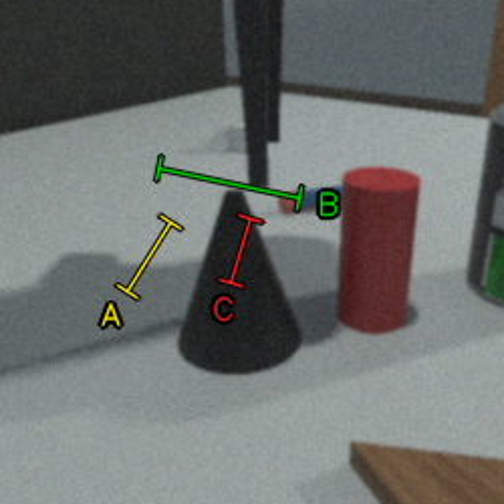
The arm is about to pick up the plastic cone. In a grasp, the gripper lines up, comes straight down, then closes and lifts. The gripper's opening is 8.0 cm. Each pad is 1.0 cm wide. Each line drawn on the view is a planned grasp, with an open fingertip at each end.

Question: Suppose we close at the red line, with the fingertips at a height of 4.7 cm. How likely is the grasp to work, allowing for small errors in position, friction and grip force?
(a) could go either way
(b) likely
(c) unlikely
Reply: b
